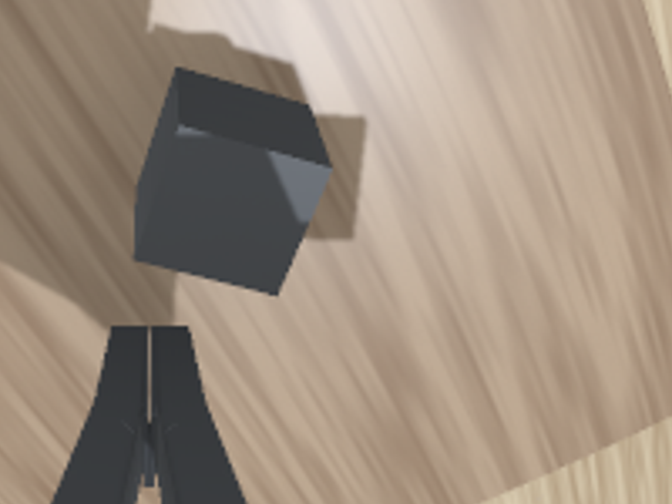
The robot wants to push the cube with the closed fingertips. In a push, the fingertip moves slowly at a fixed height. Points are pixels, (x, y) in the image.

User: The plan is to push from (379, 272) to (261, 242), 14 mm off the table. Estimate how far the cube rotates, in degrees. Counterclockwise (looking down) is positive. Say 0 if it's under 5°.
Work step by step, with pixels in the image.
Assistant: In the image, it goes mostly left.
The center of mass is at (226, 178). Projected to the push's height, it's at (227, 186).
The push's line passes below the center of mass.
Pushing left, below the center of mass, turns it clockwise.
Answer: -18
